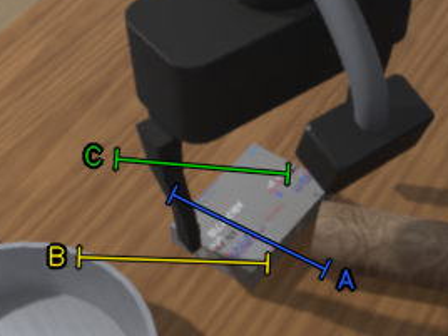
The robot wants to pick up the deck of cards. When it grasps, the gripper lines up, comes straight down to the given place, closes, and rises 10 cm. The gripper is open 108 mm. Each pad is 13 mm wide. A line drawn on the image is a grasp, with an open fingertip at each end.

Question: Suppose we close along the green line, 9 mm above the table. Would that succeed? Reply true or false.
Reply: false
